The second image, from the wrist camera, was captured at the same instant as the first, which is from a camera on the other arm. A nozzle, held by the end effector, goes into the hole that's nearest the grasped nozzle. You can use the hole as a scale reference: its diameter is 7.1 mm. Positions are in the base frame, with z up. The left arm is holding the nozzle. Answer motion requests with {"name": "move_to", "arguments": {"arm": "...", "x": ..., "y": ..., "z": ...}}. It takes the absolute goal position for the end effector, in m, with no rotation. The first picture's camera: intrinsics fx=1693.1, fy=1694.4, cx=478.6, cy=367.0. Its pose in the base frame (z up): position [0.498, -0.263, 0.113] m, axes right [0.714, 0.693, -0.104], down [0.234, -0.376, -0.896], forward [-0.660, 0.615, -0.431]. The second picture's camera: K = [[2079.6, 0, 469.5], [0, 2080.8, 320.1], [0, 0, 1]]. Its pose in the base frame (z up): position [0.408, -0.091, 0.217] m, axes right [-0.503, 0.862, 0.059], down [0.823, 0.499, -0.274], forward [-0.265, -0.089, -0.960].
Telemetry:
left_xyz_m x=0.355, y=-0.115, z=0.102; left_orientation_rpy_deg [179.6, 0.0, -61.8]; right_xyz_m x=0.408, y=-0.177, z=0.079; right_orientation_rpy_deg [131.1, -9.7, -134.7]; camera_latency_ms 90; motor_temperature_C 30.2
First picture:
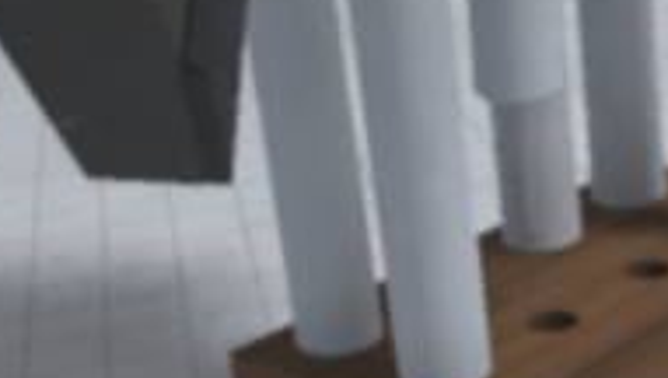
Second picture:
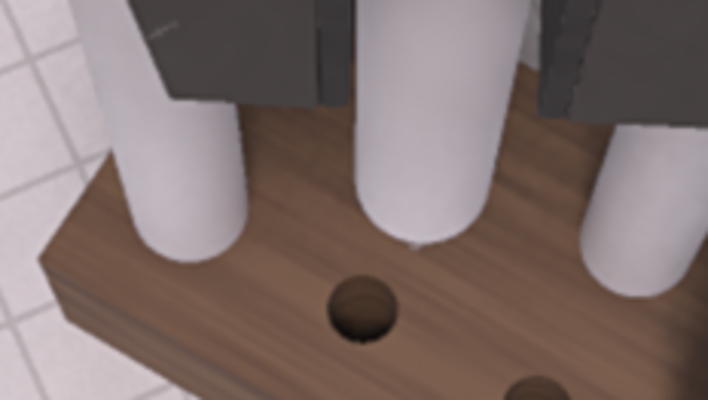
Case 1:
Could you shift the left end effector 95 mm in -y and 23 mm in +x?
{"name": "move_to", "arguments": {"arm": "left", "x": 0.378, "y": -0.210, "z": 0.102}}

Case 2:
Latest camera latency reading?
90 ms

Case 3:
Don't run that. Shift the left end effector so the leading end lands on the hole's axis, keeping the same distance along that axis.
{"name": "move_to", "arguments": {"arm": "left", "x": 0.361, "y": -0.117, "z": 0.102}}
